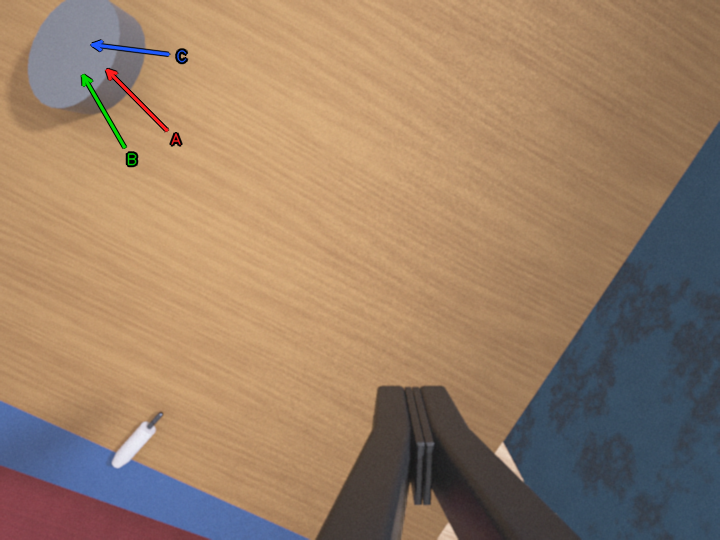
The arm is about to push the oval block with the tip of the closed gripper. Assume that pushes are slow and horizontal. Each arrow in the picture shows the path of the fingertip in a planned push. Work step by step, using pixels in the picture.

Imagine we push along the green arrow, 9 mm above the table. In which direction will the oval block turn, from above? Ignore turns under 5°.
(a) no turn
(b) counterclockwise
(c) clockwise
Center of mass: (89, 58)
Path: (124, 146) to (83, 76)
Looking along the push, its line passes 10 mm left of the center of mass.
Pushing on the left turns it clockwise.
Answer: c
